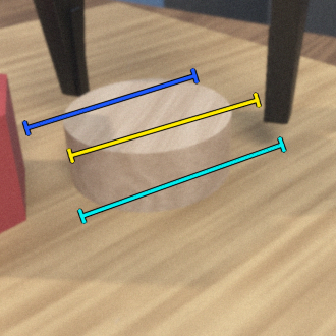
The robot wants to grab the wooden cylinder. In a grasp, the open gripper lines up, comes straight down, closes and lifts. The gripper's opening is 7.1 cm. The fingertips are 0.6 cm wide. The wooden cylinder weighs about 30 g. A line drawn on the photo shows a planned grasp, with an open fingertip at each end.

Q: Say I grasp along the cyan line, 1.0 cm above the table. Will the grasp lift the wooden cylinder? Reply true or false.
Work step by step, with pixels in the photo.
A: Open fingertips: (82, 216) and (281, 144)
Way in: clear.
The fingers overlap it by 1.1 cm from their tips.
They only catch its edge, so the first finger pushes it aside.
Answer: false
